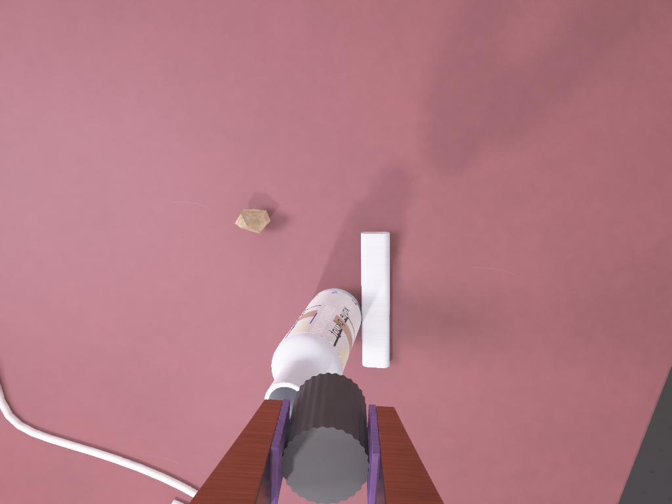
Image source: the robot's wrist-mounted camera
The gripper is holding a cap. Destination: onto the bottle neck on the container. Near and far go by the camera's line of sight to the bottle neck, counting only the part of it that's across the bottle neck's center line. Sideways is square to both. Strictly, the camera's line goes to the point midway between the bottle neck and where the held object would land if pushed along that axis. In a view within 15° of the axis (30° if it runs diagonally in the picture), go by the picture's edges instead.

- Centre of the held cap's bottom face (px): [329, 405]
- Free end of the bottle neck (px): [286, 404]
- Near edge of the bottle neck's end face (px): [295, 385]
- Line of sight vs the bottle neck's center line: 34 degrees
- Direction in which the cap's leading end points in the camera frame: [0.03, -0.22, 0.97]
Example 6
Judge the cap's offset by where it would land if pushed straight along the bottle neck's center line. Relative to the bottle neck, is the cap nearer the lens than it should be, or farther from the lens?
Nearer
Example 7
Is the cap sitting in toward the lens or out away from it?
in
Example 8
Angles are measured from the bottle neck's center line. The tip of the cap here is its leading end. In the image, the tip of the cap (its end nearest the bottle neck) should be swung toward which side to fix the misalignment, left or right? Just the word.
right
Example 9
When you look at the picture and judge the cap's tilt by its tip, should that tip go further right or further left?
The tip should go further right.
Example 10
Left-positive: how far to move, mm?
13.6 mm
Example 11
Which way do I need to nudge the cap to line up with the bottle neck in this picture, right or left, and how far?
Left, 13.6 mm
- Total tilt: 9 degrees
